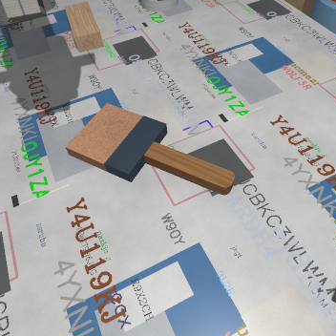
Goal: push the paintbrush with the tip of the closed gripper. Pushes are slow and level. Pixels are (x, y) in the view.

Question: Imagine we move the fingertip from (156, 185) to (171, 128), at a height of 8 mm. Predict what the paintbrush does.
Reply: It slides, and turns counterclockwise by about 50° (seen from above).
